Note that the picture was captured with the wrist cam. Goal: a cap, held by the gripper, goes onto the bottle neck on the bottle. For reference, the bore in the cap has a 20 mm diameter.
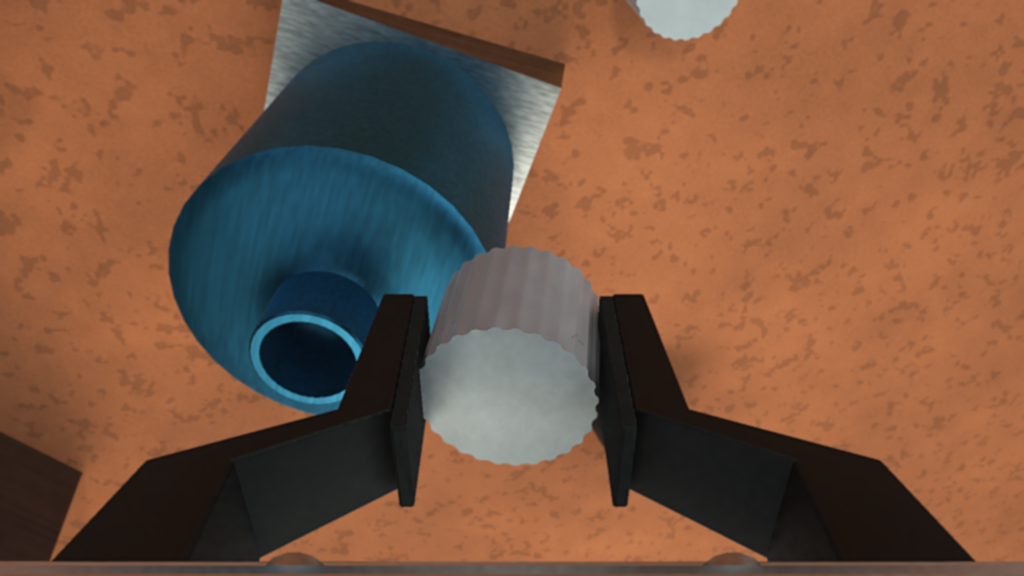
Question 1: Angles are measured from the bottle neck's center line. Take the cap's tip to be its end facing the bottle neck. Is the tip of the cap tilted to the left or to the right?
The tip is tilted to the right.
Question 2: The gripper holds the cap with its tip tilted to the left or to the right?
The tip is tilted to the right.
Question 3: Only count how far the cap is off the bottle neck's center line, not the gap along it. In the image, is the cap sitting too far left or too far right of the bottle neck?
Right
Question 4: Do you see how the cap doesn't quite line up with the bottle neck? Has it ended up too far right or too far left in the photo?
It's ended up too far right.
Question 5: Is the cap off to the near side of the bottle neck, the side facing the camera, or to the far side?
near
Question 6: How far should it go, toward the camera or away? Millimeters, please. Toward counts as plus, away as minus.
-20.3 mm
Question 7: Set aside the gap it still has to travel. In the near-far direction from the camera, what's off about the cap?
It's too near the camera.
